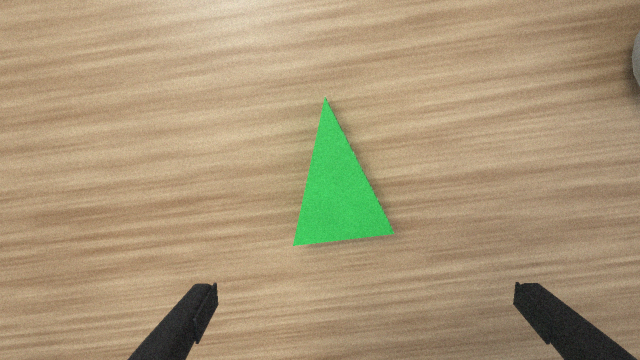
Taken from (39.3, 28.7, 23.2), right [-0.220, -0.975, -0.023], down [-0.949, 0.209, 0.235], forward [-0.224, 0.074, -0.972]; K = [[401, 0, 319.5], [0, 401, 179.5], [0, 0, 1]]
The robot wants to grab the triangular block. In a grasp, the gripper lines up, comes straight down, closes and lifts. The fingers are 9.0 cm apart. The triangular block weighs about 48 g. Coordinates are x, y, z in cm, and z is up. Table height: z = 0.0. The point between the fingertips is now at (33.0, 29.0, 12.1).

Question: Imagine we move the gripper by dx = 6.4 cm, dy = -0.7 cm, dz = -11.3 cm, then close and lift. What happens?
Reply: The fingers miss it, and close on air.
